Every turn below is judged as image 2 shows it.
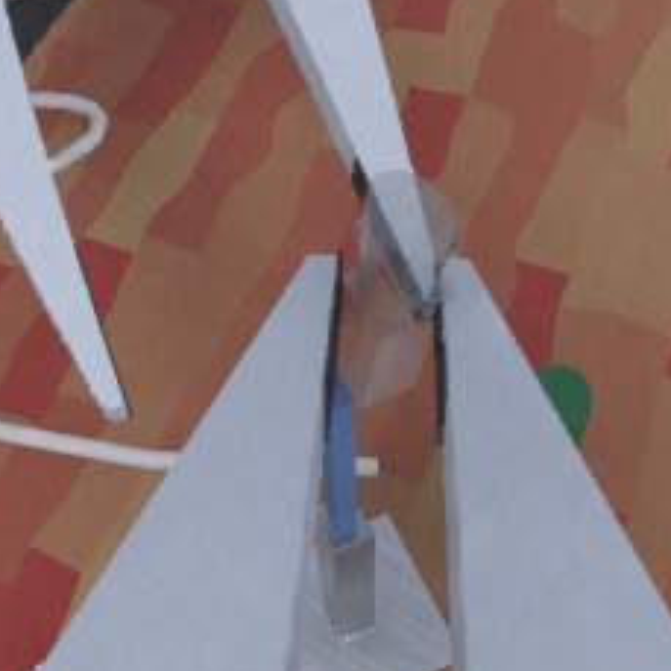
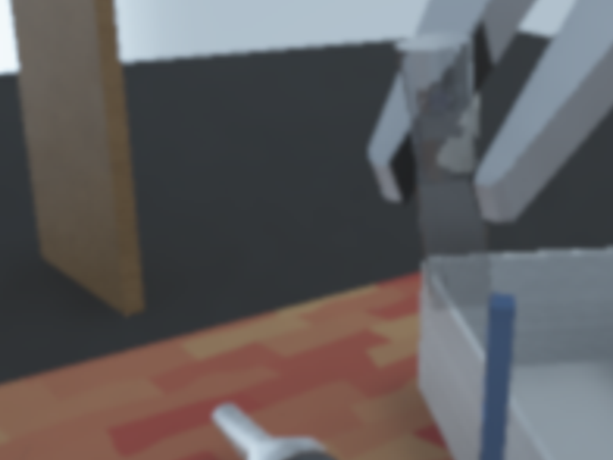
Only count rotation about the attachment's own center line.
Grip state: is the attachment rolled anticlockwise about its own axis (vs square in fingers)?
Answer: yes
